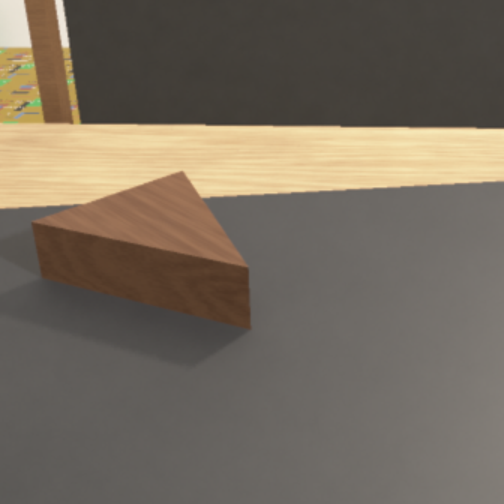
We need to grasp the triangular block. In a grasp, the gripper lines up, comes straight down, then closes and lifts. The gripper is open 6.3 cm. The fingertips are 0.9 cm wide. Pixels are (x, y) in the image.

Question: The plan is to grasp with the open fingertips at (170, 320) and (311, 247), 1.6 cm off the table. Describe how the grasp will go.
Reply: It's held firmly, and lifts cleanly.
